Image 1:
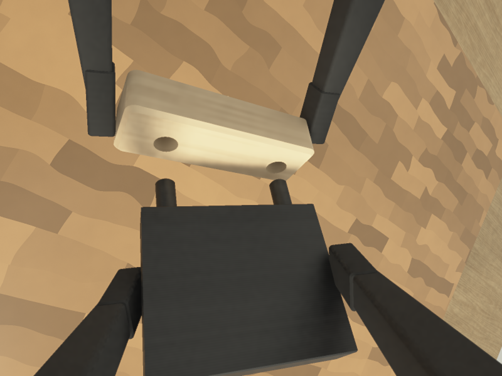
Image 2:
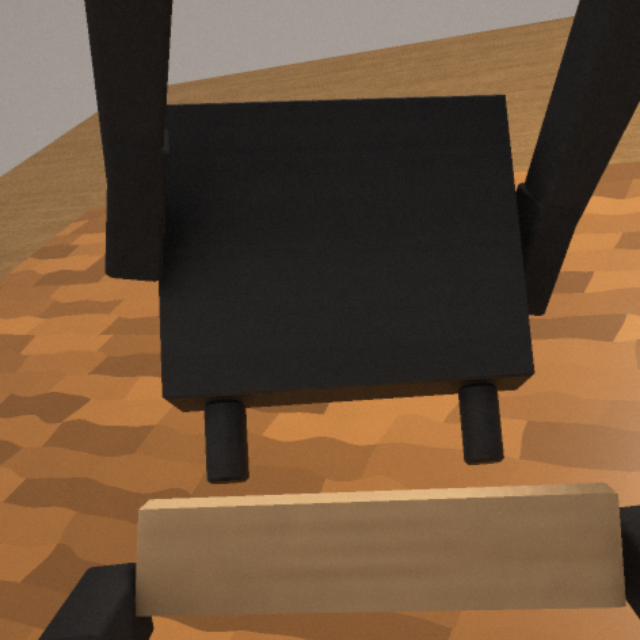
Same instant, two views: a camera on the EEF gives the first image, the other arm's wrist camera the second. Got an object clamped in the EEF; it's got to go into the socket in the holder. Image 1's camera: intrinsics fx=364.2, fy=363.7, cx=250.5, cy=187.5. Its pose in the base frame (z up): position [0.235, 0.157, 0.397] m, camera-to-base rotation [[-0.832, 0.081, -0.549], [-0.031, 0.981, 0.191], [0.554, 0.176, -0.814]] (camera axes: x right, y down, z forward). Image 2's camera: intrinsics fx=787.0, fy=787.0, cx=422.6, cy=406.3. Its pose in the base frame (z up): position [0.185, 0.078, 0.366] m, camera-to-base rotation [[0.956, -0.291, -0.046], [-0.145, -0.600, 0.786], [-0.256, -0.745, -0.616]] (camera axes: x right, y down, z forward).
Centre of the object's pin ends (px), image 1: (224, 182)
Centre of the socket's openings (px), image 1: (225, 156)
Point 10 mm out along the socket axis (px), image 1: (227, 179)
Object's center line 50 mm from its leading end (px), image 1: (245, 311)
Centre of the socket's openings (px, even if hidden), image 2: (367, 496)
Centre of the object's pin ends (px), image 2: (358, 472)
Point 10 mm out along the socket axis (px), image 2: (366, 436)
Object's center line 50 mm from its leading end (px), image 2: (340, 206)
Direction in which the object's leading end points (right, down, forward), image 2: [0.08, 0.98, -0.15]
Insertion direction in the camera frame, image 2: [0.03, 0.98, -0.18]
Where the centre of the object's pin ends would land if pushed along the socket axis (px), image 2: (358, 500)
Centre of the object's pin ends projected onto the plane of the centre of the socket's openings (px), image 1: (223, 172)

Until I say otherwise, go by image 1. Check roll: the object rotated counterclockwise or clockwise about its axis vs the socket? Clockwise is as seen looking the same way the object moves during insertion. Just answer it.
Counterclockwise

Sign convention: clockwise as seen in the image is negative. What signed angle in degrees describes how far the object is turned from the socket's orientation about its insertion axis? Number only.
12

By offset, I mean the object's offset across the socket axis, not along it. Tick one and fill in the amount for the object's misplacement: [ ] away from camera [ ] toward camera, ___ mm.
Away from camera, 10.3 mm

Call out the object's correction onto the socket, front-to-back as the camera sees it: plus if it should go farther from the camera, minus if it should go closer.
-10.3 mm

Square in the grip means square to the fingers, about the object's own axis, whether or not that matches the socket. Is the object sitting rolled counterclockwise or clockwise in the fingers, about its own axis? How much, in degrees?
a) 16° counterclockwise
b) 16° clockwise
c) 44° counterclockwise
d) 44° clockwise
b

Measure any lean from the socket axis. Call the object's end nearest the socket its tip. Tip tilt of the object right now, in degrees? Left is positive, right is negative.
+3°

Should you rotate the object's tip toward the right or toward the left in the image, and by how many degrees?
Toward the right, 3°
